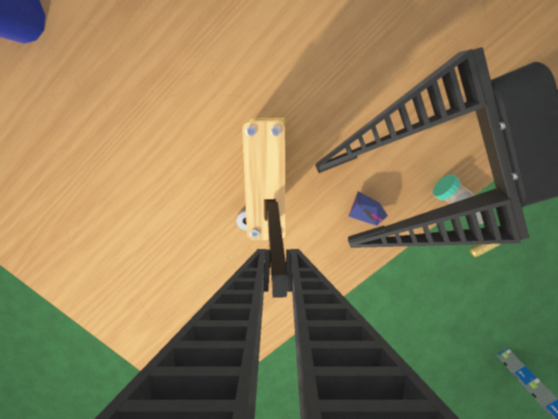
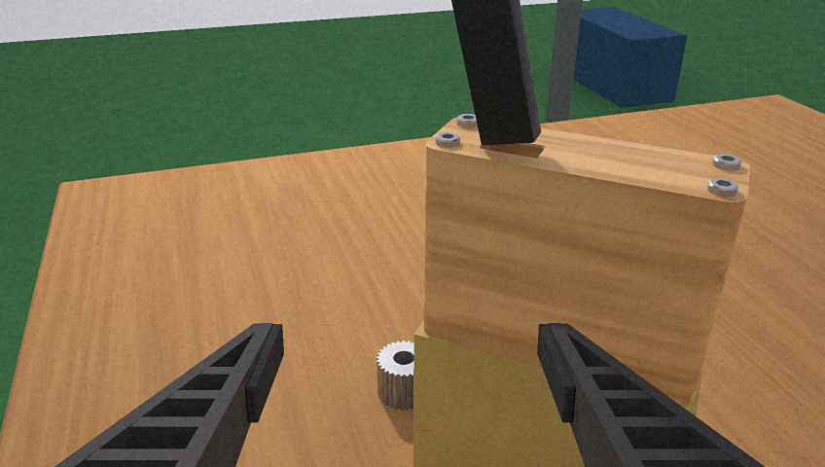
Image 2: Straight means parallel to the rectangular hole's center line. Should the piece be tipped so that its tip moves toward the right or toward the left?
Its tip should move toward the left.
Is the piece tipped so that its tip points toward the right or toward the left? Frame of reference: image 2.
Its tip points toward the right.
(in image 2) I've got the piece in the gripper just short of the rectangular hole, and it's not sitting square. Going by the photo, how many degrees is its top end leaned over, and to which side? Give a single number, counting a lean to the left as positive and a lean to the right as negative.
14°
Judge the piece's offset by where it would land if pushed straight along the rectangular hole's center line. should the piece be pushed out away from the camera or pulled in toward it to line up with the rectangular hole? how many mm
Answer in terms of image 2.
pushed out away from the camera, 1.6 mm
